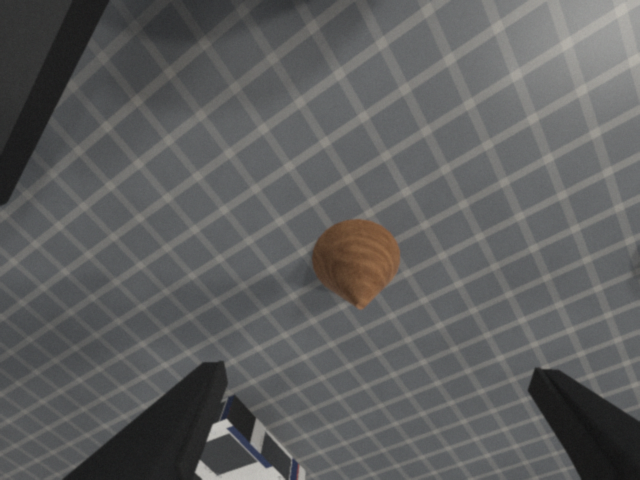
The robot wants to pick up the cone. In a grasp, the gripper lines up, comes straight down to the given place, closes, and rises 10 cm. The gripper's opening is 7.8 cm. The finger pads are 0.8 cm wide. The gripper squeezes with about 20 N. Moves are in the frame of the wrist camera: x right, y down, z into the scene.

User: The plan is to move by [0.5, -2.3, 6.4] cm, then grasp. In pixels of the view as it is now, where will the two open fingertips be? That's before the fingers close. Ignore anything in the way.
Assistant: [275, 266] and [449, 267]

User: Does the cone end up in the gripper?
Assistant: No

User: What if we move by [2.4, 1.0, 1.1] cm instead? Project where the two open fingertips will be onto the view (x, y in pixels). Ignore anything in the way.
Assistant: [318, 388] and [589, 395]

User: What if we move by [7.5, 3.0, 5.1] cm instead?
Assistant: [440, 394] and [635, 399]

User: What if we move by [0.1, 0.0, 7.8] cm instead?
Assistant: [272, 309] and [431, 311]

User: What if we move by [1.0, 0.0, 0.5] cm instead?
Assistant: [266, 364] and [555, 370]
